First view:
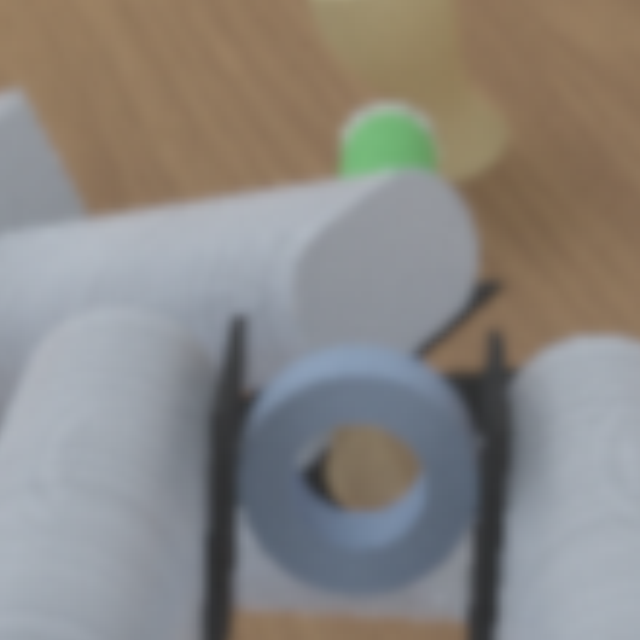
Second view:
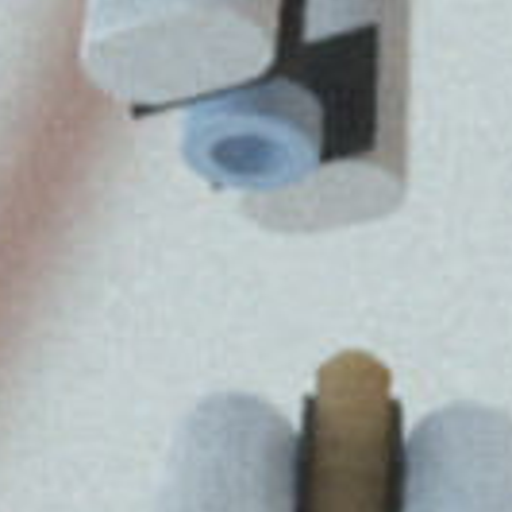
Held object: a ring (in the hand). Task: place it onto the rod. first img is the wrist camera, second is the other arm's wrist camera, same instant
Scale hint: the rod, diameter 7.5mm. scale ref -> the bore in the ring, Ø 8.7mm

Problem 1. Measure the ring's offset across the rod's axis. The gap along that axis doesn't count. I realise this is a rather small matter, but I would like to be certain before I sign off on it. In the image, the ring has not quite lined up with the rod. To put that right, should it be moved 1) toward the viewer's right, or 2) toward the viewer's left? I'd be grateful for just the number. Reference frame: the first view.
1
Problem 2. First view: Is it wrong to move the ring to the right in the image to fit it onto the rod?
No
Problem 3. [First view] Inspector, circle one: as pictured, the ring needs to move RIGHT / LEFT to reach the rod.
Right
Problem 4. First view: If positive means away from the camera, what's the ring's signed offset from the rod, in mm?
-13.4 mm
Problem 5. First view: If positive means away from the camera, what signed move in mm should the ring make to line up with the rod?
+13.4 mm
